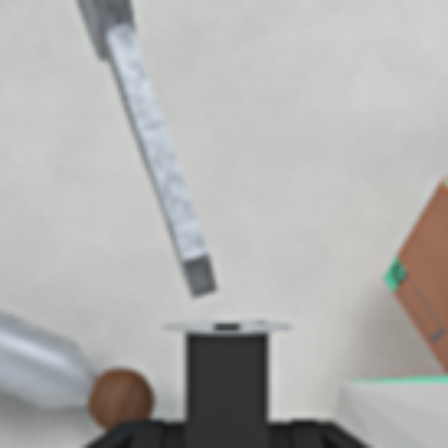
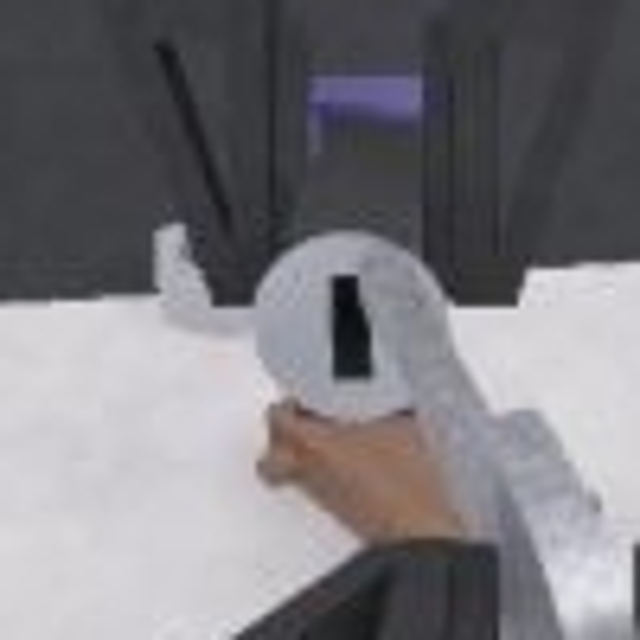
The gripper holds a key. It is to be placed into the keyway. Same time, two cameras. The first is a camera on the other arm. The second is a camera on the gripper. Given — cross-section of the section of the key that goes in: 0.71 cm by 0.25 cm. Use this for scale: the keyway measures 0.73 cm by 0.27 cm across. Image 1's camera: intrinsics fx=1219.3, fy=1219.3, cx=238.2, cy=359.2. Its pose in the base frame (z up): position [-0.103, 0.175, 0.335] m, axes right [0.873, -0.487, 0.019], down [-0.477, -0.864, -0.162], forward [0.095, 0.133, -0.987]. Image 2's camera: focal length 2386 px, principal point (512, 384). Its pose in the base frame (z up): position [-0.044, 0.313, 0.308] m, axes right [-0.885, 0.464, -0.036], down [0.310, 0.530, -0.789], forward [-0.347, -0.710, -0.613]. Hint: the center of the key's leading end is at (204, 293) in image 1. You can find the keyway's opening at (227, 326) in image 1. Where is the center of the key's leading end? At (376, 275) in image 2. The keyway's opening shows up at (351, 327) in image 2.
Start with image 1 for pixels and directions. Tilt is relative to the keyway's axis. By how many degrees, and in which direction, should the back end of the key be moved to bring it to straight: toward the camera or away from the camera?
12°, toward the camera
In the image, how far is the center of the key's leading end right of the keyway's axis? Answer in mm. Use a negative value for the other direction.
-2
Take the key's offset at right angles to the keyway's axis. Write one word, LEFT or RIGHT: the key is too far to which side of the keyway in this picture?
LEFT
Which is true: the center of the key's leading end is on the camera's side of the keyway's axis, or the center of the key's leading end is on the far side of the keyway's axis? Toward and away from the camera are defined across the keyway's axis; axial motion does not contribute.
camera's side
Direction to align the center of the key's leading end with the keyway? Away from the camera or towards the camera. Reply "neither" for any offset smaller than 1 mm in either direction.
away
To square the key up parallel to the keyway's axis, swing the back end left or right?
right
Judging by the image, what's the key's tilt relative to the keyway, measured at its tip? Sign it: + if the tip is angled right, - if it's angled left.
19°
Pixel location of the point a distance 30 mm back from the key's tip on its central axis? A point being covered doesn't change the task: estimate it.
(105, 5)
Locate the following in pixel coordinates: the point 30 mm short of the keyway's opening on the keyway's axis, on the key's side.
(226, 18)
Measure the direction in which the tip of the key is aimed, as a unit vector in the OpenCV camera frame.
[0.32, 0.94, -0.09]
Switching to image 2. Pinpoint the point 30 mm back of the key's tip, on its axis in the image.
(518, 550)
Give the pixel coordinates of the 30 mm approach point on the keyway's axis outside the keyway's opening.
(300, 521)
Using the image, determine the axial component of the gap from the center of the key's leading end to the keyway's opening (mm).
4 mm
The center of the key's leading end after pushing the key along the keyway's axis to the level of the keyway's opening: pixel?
(380, 256)
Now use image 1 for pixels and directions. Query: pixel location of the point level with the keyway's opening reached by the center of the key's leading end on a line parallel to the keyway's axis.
(204, 331)
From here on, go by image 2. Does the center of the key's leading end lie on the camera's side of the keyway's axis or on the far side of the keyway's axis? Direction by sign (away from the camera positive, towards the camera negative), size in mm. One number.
-5
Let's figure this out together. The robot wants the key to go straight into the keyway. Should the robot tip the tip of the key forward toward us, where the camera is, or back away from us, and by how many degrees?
Back away from us, 7 degrees.
